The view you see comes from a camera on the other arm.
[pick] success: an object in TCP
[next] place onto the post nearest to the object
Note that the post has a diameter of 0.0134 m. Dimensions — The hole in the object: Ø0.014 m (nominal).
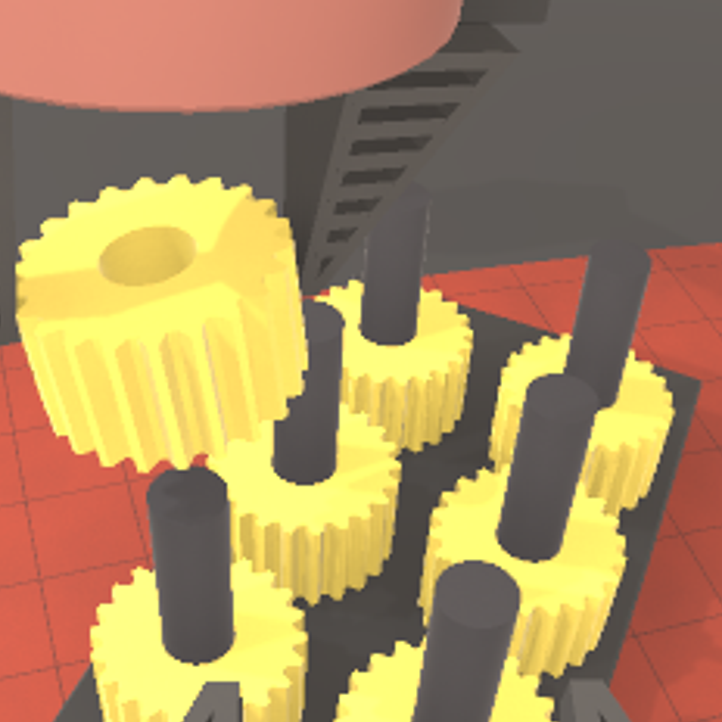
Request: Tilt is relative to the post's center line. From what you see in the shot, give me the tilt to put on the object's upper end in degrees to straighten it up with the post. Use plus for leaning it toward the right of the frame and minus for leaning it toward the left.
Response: 7°
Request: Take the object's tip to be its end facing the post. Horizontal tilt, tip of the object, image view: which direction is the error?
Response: Right
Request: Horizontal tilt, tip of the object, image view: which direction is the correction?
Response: Left
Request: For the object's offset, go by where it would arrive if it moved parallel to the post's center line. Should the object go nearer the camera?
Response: Yes
